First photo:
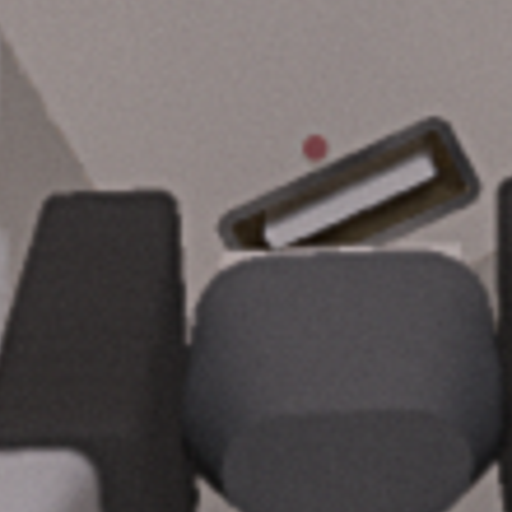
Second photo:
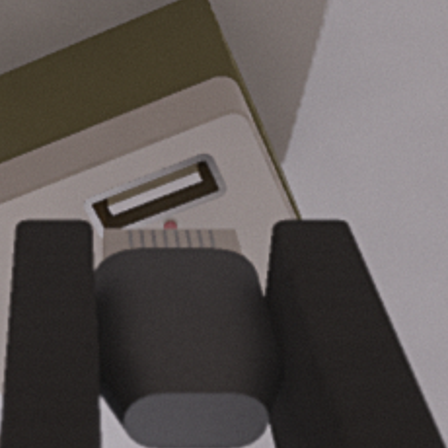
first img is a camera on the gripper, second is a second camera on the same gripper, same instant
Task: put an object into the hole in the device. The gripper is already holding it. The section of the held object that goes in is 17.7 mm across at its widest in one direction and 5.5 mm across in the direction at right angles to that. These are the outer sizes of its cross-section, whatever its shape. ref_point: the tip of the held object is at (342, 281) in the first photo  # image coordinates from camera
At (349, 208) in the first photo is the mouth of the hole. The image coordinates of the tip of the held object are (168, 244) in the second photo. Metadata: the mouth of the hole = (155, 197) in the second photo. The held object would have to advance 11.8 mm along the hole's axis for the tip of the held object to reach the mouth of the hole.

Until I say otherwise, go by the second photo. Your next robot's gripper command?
Roll the object 25° counterclockwise, as seen from its back end. Move the object 1 mm left and 1 mm farther from the camera. Then guide it straight in.
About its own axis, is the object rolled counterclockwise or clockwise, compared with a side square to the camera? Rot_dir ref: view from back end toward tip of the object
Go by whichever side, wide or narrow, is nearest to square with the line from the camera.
clockwise
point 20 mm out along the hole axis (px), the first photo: (349, 319)
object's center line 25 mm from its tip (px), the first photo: (346, 442)
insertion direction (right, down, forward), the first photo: [-0.06, -0.37, 0.93]
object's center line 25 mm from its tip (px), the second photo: (191, 394)
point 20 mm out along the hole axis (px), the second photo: (171, 291)
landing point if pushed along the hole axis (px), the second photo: (159, 192)
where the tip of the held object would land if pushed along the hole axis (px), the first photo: (342, 218)
